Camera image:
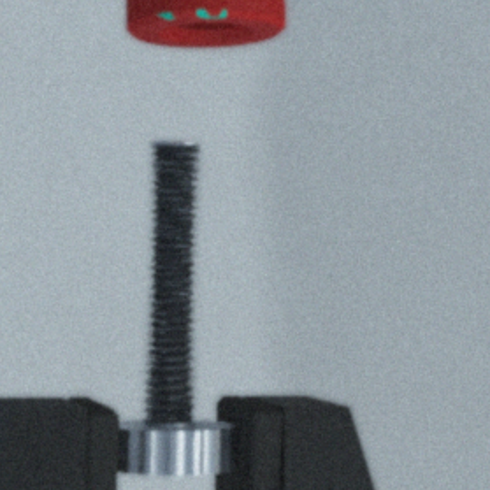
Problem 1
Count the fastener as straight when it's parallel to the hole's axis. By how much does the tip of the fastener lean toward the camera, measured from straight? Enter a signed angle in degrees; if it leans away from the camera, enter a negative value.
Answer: 4.4°
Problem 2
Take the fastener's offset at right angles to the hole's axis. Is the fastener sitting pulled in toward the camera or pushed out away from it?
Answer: Pushed out away from the camera, 2.9 mm.
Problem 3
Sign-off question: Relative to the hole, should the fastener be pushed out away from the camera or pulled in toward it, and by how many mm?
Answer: In toward the camera, 2.9 mm
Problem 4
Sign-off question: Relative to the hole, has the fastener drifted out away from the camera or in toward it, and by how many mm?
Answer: Out away from the camera, 2.9 mm
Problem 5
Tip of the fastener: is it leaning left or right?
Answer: Right.
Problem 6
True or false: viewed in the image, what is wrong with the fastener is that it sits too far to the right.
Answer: False
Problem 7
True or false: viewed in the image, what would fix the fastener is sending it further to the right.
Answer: True
